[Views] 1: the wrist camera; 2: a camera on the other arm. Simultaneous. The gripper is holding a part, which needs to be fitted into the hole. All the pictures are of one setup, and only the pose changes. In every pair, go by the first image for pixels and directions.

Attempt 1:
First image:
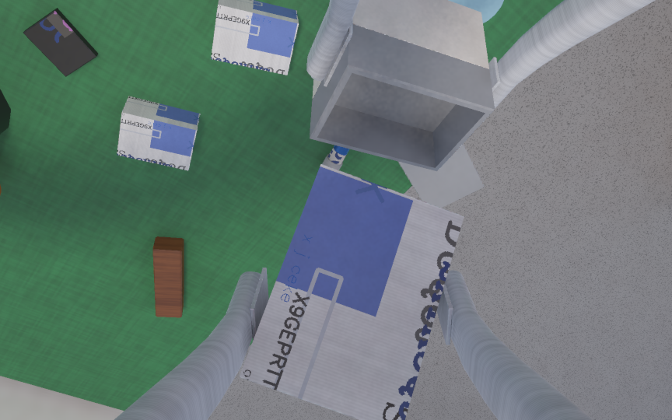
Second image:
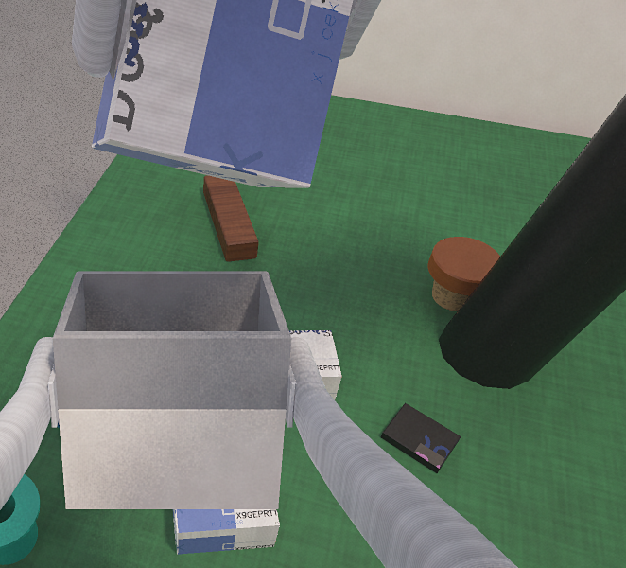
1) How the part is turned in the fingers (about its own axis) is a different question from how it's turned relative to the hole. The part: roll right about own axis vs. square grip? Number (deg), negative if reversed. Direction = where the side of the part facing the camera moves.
+8

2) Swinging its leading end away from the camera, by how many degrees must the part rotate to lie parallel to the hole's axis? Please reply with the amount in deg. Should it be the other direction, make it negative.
+10
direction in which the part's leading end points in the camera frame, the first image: [0.32, -0.90, 0.28]

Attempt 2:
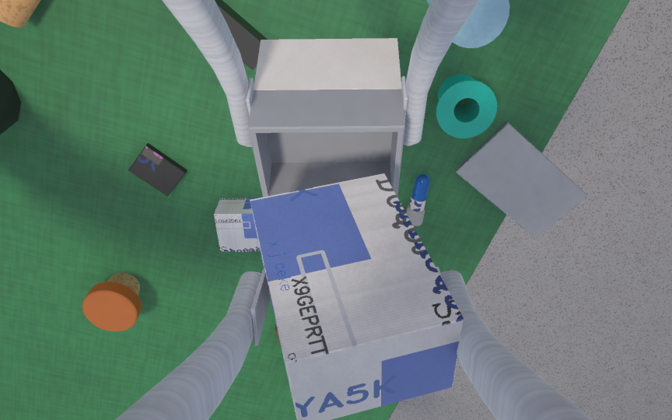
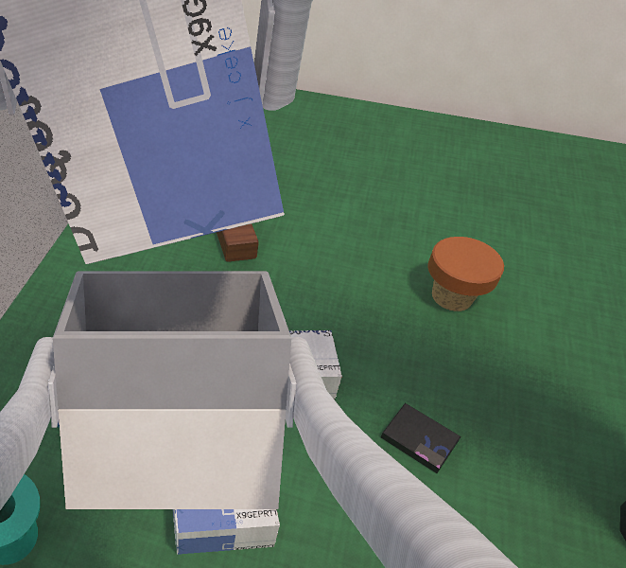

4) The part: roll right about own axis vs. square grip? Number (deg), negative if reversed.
-2

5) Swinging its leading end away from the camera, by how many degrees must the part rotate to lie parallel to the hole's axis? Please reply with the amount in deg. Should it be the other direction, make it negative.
-14
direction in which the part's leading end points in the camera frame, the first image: [-0.26, -0.64, 0.72]

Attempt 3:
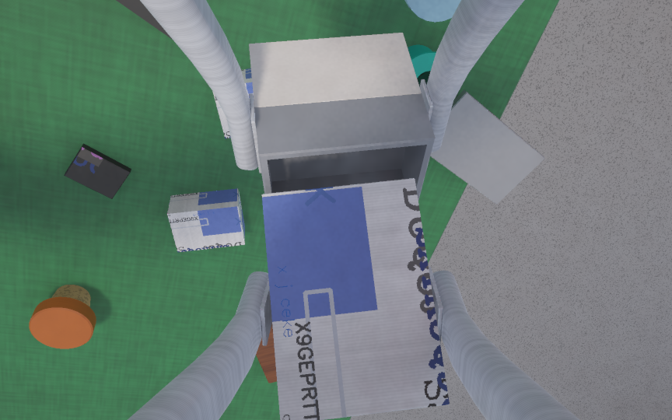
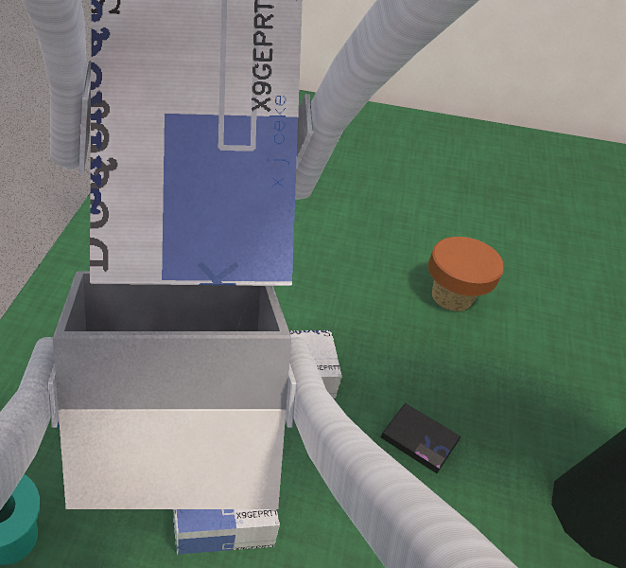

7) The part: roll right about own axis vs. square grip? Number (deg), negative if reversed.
+1

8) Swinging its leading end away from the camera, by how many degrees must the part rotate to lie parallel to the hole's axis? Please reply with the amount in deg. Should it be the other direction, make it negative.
+17
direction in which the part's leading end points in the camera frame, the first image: [-0.11, -0.96, 0.24]

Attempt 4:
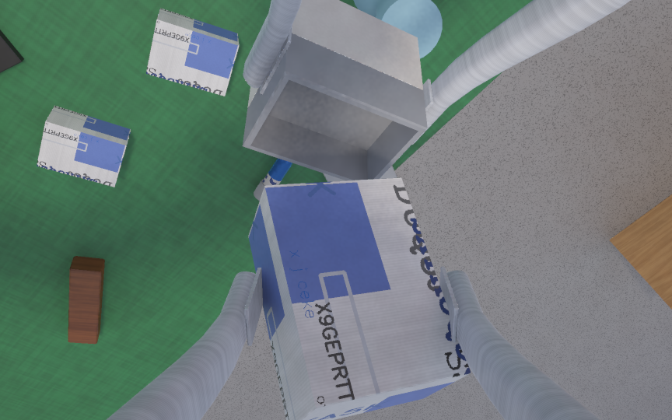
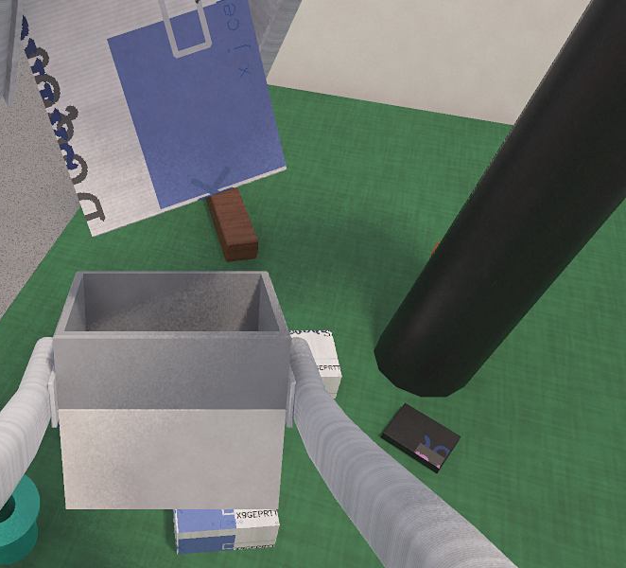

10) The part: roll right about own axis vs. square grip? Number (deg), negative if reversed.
+19

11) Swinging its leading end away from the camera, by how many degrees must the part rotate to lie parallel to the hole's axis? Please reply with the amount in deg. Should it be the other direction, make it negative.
+7
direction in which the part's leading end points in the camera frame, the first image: [-0.25, -0.87, 0.42]
